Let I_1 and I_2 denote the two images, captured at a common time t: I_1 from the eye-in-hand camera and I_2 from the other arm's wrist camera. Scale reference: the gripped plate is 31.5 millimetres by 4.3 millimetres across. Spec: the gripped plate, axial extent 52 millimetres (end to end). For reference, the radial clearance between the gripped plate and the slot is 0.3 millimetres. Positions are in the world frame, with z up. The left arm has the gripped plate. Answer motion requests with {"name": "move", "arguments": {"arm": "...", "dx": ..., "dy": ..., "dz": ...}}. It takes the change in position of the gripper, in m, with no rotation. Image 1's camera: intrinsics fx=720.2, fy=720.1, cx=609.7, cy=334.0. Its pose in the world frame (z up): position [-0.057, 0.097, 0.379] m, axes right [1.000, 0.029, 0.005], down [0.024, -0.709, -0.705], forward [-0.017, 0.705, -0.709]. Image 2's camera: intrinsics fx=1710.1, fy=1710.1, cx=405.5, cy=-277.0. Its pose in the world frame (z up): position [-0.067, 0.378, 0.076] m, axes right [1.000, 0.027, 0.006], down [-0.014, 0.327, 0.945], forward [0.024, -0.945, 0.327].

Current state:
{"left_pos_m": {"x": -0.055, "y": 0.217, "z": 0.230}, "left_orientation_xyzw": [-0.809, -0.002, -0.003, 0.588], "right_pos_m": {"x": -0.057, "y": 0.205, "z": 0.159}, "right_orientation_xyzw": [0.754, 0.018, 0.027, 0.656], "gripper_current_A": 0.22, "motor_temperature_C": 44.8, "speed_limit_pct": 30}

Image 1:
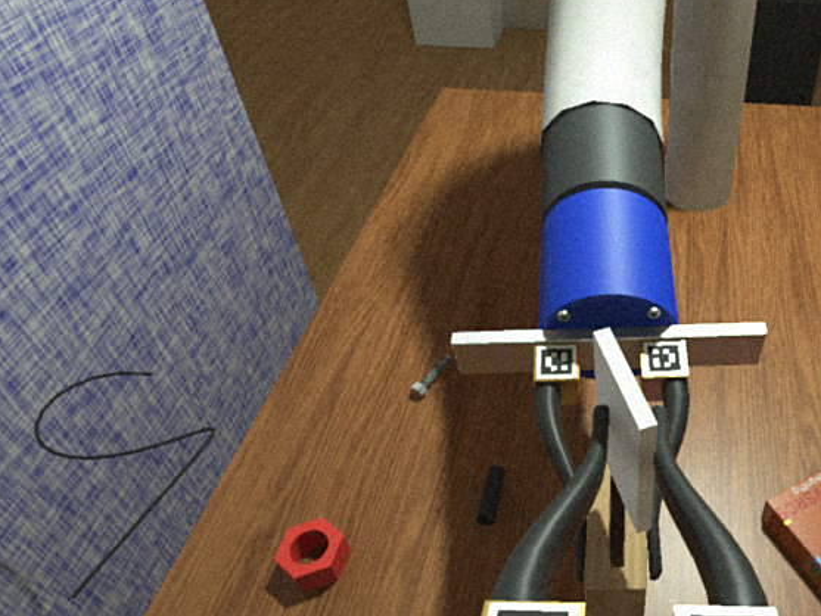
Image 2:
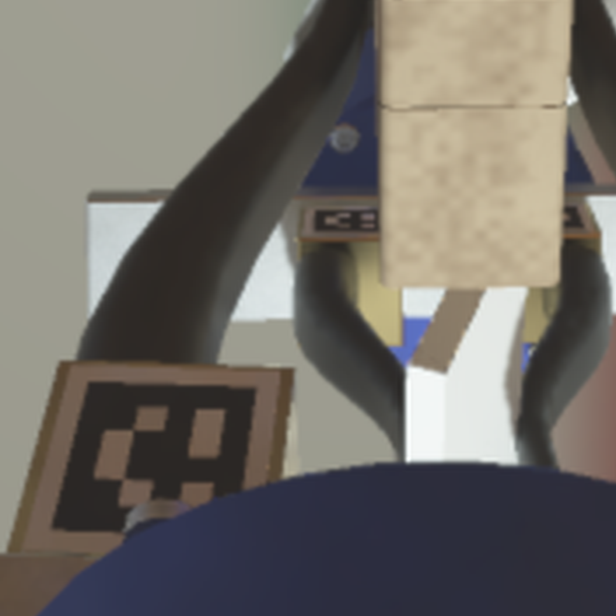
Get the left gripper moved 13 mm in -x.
{"name": "move", "arguments": {"arm": "left", "dx": -0.013, "dy": 0.000, "dz": 0.000}}

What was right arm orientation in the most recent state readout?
[0.754, 0.018, 0.027, 0.656]
